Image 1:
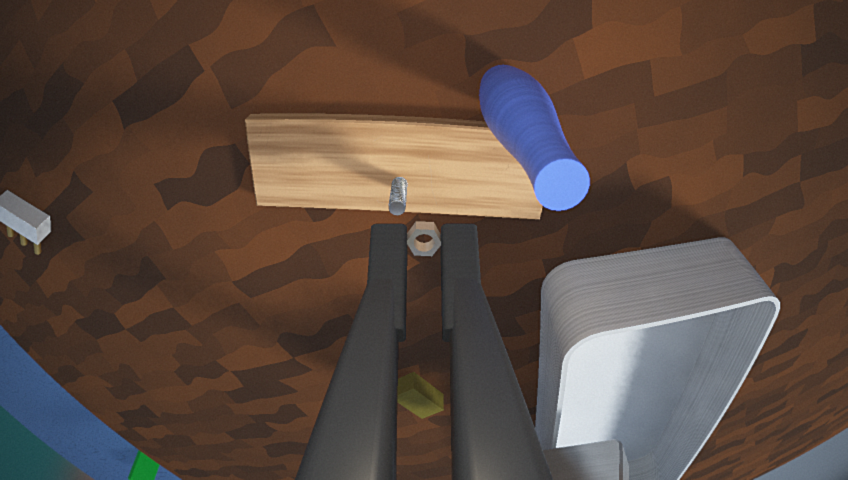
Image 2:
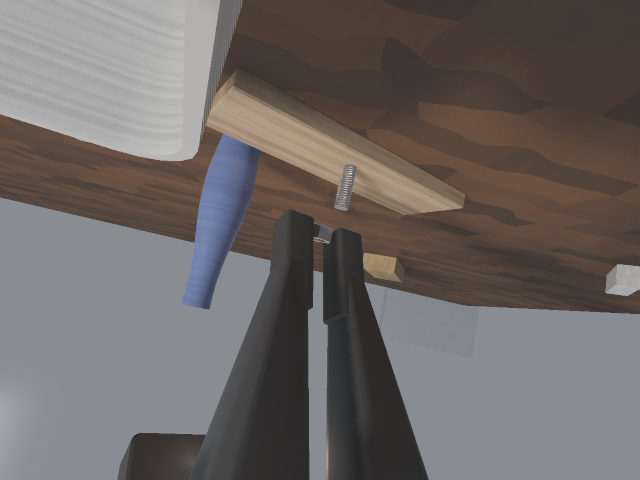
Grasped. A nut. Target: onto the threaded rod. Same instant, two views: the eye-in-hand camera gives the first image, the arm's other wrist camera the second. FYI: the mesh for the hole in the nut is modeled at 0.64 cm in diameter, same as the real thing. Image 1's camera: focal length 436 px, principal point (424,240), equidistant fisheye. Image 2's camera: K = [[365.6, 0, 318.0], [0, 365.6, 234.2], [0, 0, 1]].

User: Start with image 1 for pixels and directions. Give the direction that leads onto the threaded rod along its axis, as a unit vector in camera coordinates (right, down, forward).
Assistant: [0.00, -0.57, 0.82]
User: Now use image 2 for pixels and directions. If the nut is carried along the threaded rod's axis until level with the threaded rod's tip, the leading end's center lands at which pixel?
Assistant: (326,199)
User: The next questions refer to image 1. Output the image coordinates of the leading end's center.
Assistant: (424,234)
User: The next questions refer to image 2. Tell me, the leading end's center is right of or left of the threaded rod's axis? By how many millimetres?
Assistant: 6.3 mm left
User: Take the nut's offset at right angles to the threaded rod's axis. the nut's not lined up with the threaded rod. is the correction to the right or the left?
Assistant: to the right
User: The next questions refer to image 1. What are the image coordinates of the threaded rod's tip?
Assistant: (396,208)
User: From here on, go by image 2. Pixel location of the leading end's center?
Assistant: (320,226)
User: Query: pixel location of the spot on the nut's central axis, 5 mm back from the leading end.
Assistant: (317,239)
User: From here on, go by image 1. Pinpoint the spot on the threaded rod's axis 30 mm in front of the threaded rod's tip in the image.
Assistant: (391,263)
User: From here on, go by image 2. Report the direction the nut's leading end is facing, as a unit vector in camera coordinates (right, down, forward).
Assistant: [0.24, -0.96, 0.14]
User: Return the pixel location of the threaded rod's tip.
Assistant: (341,208)
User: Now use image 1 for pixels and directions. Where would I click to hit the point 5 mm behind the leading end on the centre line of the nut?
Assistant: (424,242)
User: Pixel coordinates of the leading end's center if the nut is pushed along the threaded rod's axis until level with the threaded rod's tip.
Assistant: (424,216)
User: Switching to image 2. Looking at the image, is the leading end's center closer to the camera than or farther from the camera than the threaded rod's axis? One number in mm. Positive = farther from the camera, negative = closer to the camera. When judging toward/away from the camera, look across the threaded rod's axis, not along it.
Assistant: -7.4
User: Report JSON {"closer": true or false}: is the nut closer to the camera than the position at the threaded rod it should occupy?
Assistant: {"closer": true}
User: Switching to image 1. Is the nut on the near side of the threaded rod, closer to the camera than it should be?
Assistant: No
